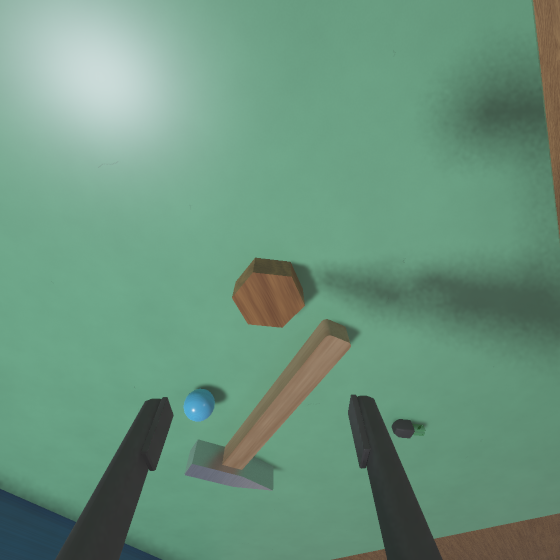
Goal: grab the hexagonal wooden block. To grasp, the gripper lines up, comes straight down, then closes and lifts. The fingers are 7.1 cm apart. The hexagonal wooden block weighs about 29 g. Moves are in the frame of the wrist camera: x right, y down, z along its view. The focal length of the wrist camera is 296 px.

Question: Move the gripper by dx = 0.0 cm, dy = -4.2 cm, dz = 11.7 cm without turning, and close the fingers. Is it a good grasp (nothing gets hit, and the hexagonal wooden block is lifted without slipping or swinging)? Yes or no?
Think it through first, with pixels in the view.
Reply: Open fingertips: (225, 290) and (315, 289)
Their height above the table: 1.3 cm
Way in: clear.
The fingers overlap it by 1.1 cm from their tips.
Width at the pads: 5.4 cm
Once gripped, the pads press on it about 10° from head-on.
Weight: about 29 g
Center of mass: (269, 293), 0.4 cm horizontally from the middle of where it's gripped
The pads can hold that.
Answer: Yes
